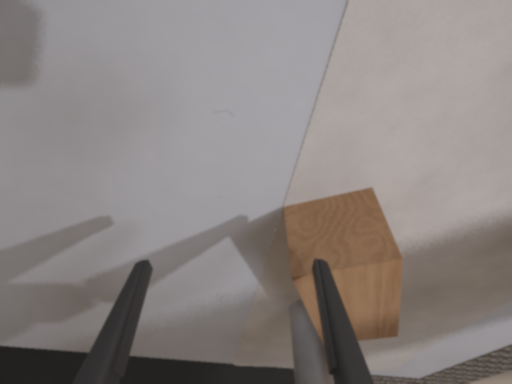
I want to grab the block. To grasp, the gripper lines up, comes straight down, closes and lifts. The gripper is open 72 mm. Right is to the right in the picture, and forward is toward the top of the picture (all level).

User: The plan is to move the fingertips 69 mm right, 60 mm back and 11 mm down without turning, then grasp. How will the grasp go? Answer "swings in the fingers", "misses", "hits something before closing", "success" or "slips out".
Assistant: success

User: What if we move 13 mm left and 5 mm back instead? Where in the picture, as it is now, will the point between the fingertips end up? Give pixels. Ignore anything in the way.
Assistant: [204, 268]

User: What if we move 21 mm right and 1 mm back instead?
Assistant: [278, 264]

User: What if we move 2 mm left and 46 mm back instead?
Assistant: [233, 307]

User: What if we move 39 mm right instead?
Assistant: [318, 262]

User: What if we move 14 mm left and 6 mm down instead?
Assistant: [203, 252]

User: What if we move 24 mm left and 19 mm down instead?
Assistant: [185, 229]

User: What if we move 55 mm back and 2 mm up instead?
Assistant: [237, 316]

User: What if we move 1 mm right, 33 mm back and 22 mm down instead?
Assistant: [239, 260]
